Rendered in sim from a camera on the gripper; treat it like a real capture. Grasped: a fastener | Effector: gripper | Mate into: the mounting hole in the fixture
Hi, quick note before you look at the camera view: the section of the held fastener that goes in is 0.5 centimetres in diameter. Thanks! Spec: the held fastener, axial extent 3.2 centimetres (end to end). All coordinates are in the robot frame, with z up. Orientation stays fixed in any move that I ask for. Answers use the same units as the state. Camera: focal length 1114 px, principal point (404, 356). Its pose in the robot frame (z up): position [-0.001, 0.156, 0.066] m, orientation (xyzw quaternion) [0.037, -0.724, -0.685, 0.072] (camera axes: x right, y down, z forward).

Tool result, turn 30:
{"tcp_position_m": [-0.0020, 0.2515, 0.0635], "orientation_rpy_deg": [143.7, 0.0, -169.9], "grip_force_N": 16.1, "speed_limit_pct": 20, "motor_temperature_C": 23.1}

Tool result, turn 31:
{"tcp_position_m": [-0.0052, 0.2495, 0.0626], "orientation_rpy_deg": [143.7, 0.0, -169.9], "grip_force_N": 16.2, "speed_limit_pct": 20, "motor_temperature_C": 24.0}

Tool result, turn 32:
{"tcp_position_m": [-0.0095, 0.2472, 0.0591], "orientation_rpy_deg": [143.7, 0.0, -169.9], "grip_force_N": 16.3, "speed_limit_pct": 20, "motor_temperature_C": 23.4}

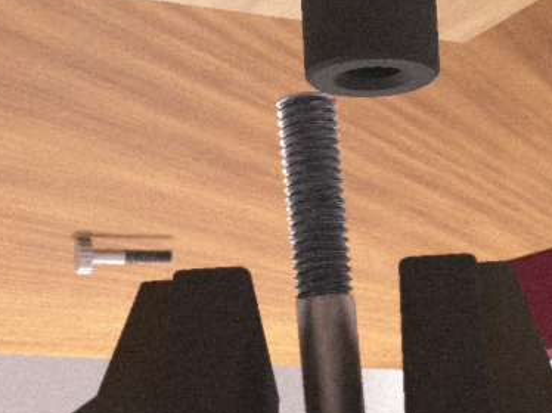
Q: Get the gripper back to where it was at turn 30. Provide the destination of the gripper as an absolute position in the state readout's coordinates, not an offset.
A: [-0.0020, 0.2515, 0.0635]
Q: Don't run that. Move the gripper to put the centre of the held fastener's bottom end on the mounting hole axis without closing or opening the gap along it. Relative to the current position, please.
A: [-0.0064, 0.0058, 0.0000]
